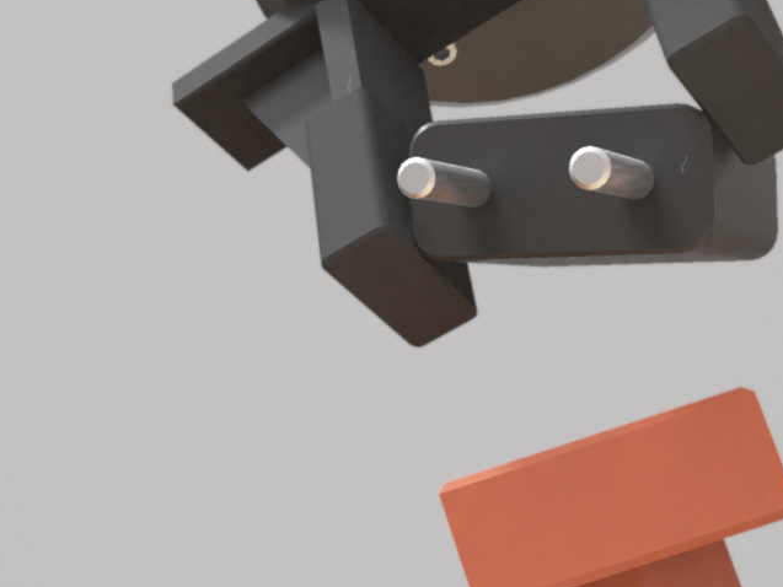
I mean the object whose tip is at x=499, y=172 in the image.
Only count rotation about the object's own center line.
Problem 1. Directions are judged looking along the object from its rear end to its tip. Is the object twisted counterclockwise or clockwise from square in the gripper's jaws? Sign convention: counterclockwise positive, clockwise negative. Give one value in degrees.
26
